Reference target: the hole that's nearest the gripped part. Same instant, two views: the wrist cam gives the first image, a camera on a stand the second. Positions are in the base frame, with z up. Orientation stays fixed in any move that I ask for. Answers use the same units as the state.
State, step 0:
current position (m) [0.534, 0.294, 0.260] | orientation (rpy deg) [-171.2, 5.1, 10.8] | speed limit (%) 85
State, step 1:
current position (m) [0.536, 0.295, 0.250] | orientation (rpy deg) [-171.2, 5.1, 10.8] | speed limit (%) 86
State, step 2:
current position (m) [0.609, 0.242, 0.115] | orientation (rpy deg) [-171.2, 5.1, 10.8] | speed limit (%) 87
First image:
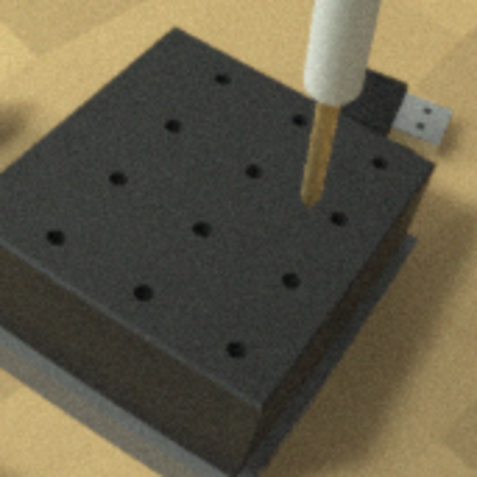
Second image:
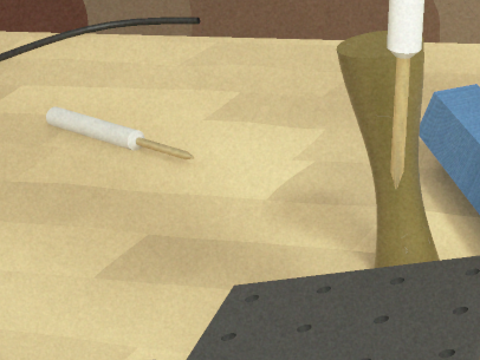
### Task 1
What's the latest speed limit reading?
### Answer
87%

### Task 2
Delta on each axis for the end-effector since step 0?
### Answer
[0.075, -0.052, -0.145]
